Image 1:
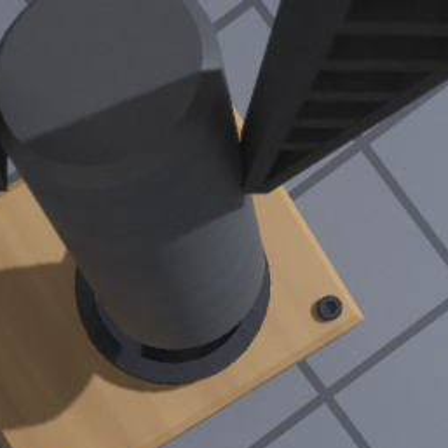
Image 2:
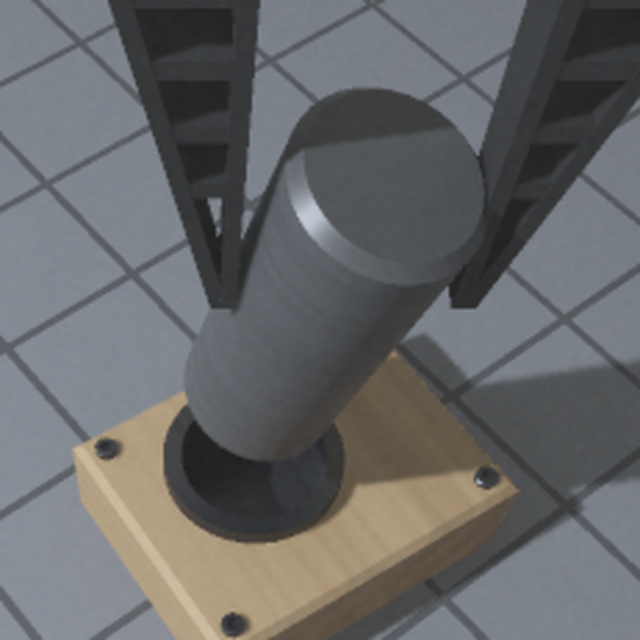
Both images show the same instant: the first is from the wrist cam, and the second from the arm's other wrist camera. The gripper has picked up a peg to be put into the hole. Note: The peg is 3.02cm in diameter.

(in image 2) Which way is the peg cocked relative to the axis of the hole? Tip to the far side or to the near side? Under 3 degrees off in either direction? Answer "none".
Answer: far side

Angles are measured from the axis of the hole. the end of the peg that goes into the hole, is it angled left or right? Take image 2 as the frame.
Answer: left

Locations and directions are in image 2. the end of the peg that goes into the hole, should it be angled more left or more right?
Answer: right

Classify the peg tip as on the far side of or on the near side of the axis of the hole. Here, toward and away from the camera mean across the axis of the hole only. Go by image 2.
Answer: far side
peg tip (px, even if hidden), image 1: [181, 272]
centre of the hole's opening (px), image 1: [172, 284]
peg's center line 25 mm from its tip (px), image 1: [156, 210]
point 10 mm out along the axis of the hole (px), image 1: [175, 274]
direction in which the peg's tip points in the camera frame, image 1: [0.21, 0.19, 0.96]
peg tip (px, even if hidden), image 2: [257, 392]
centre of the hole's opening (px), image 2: [253, 454]
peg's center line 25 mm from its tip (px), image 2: [299, 325]
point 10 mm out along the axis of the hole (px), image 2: [257, 426]
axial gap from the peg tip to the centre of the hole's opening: 18.8 mm
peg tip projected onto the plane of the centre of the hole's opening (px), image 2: [250, 448]
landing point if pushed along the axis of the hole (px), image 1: [176, 292]
